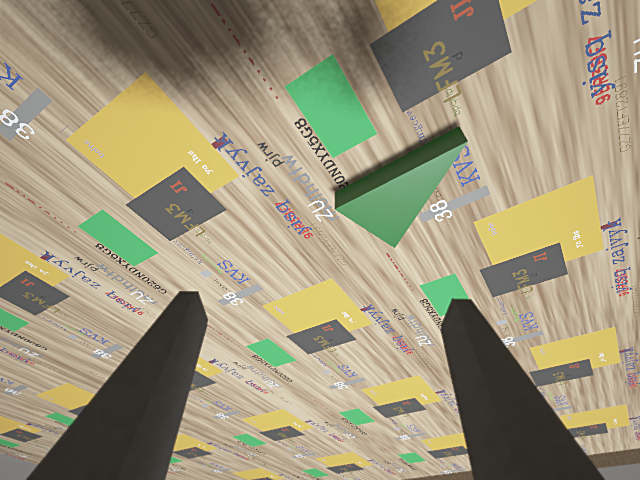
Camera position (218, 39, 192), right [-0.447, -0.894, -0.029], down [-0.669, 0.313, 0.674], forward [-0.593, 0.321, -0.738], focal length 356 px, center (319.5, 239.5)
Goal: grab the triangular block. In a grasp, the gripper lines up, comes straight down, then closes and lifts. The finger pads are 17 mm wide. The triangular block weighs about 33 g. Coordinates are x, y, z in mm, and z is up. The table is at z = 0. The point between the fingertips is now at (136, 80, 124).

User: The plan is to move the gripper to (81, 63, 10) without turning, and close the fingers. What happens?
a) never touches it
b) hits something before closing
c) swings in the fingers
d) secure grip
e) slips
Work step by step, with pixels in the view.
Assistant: Open fingertips: (329, 201) and (452, 203)
Their height above the table: 10 mm
Way in: clear.
The fingers overlap it by 8 mm from their tips.
Width at the pads: 55 mm
Once gripped, the pads press on it about 10° from head-on.
Weight: about 33 g
Center of mass: (393, 195), 11 mm horizontally from the middle of where it's gripped
The pads can hold that.
Answer: d

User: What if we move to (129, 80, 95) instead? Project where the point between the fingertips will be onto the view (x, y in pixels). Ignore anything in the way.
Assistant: (333, 258)

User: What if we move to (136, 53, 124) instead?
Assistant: (406, 285)

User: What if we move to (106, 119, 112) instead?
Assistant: (275, 347)

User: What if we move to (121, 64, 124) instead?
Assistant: (389, 322)
